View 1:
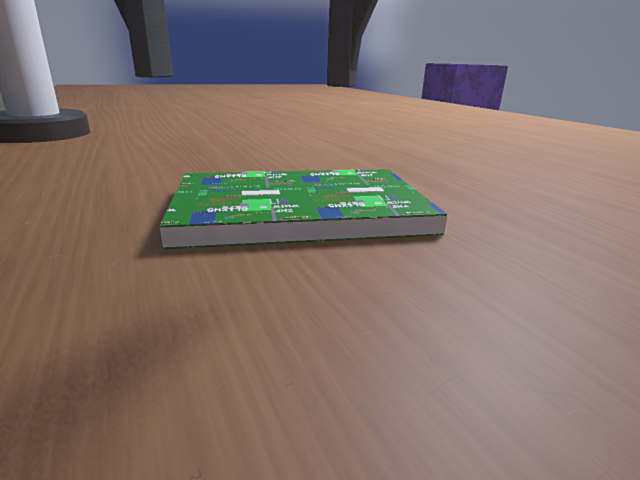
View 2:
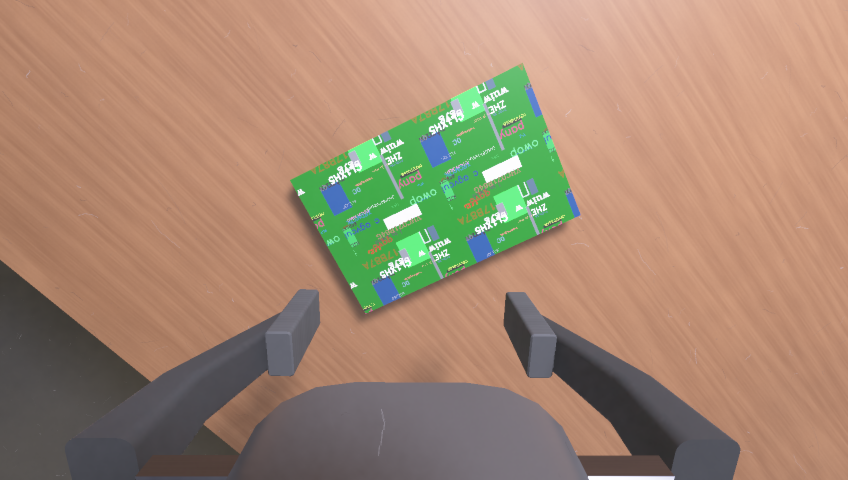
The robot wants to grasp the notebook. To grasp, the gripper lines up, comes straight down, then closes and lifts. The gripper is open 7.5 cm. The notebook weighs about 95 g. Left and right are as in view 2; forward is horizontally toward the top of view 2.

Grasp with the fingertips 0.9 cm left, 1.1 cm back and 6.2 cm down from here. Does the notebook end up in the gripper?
No
